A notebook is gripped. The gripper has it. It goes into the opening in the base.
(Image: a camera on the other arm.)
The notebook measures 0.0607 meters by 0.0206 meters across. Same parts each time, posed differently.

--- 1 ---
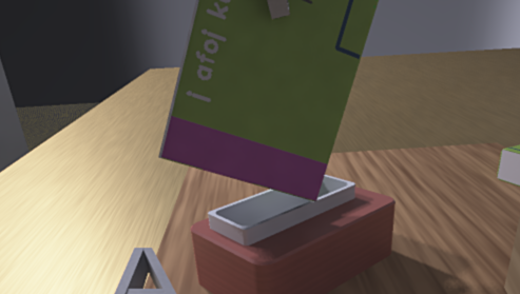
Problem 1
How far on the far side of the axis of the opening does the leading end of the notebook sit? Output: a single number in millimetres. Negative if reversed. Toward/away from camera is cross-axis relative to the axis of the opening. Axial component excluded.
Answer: -14.3
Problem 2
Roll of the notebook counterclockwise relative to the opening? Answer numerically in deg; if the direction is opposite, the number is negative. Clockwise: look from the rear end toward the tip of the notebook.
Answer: -31
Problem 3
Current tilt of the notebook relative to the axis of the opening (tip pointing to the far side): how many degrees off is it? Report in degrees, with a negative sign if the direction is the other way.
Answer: -17
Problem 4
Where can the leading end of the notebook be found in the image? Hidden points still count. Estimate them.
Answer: [238, 178]
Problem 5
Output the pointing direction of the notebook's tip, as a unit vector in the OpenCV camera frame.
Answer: [-0.28, 0.94, 0.18]
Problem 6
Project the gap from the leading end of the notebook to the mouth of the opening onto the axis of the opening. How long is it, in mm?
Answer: 14.6 mm

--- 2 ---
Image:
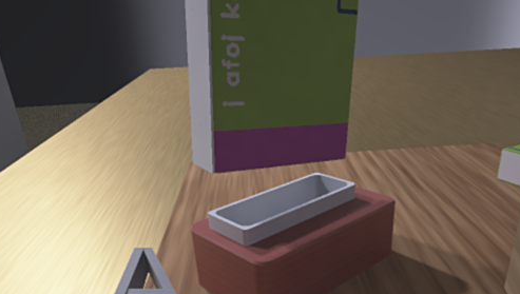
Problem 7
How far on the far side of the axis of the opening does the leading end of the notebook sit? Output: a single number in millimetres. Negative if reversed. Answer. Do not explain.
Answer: -4.2
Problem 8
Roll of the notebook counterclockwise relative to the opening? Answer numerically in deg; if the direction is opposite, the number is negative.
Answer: -11
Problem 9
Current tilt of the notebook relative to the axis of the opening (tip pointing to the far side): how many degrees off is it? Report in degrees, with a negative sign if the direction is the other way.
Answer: -5
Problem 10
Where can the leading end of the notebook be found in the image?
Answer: [273, 160]
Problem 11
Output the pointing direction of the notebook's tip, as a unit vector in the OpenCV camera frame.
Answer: [-0.03, 0.92, 0.40]
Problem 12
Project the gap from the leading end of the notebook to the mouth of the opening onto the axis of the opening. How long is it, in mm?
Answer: 17.7 mm

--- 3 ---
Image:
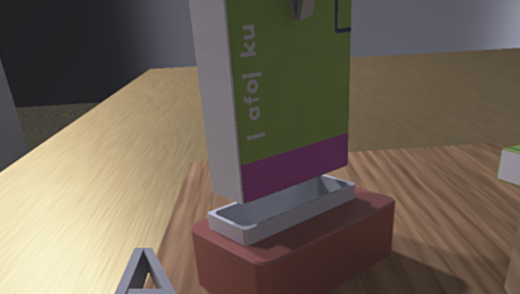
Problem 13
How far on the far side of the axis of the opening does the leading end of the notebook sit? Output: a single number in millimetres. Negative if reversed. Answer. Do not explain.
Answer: 0.0
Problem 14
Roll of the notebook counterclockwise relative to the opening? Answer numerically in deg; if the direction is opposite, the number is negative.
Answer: 0
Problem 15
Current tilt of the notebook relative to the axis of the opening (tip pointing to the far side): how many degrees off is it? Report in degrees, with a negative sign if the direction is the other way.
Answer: 0
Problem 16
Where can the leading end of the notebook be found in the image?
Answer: [284, 177]
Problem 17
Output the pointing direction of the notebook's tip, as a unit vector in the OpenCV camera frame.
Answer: [0.05, 0.88, 0.48]
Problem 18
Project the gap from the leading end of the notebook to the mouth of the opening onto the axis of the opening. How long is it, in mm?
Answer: 8.8 mm

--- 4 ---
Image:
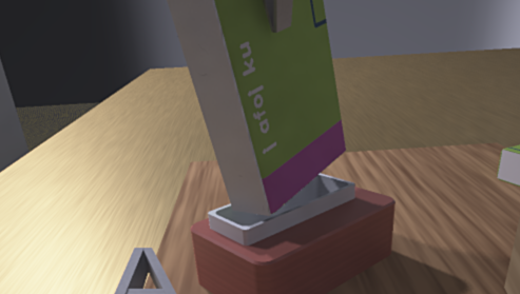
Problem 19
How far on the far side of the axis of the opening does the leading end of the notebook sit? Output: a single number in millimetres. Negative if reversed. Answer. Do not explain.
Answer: +3.1
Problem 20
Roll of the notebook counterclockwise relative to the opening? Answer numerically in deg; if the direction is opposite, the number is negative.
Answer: +11
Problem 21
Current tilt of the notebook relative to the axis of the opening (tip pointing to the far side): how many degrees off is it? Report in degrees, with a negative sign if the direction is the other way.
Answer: +5
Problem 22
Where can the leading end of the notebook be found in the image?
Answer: [293, 177]
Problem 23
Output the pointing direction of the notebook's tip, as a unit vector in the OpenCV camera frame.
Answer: [0.22, 0.82, 0.53]
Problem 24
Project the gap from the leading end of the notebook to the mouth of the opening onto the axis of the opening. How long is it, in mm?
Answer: 7.6 mm

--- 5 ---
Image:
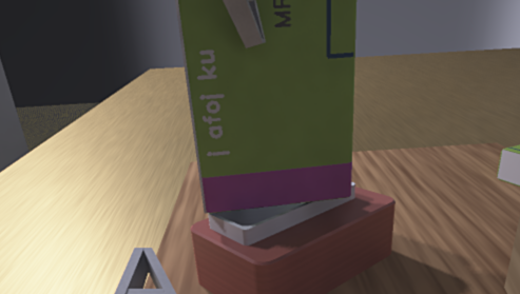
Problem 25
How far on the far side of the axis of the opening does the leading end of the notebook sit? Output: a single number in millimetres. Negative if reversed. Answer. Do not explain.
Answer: -3.1
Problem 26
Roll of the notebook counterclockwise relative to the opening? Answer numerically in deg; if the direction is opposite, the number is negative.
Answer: -33
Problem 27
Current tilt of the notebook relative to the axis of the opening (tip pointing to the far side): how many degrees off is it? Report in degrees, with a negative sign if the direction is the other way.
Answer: 0
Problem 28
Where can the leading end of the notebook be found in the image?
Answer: [276, 196]
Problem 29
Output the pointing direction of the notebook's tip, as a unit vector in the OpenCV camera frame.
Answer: [0.05, 0.88, 0.48]
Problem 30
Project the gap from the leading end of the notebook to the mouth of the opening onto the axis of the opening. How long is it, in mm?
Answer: 1.7 mm

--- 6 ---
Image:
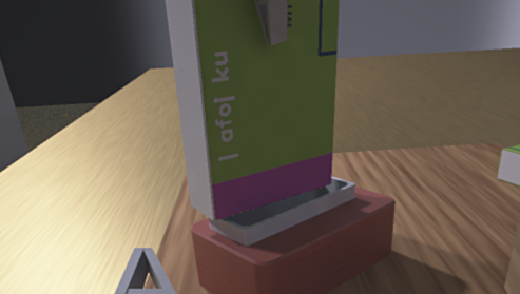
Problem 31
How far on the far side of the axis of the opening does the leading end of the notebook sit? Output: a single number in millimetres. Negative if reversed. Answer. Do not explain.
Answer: +0.4
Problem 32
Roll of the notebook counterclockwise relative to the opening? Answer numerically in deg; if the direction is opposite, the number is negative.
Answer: -6
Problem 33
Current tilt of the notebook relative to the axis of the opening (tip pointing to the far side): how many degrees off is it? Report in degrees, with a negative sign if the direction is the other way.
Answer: +2
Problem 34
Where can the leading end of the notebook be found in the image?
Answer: [265, 193]
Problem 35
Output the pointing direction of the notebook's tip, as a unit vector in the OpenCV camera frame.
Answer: [0.02, 0.86, 0.51]
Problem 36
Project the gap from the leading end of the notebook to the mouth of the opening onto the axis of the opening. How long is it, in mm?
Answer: 2.1 mm
